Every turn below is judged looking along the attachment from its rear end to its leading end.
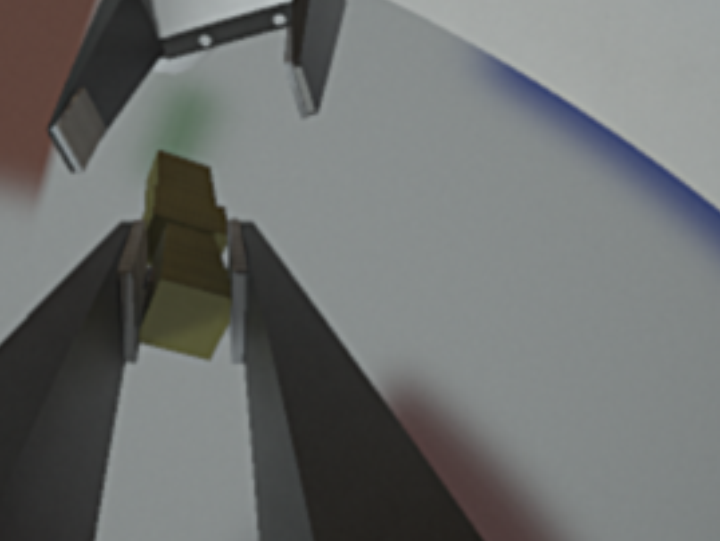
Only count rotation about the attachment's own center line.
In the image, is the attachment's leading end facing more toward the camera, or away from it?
away

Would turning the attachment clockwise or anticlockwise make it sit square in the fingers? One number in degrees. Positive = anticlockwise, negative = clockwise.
21

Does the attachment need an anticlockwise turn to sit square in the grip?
yes
